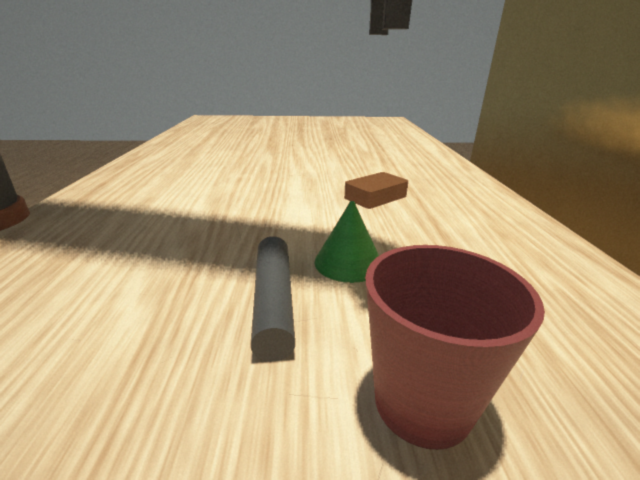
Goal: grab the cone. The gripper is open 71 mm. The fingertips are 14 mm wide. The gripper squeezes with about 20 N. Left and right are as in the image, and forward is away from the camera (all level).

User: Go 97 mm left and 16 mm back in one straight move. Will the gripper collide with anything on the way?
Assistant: No.
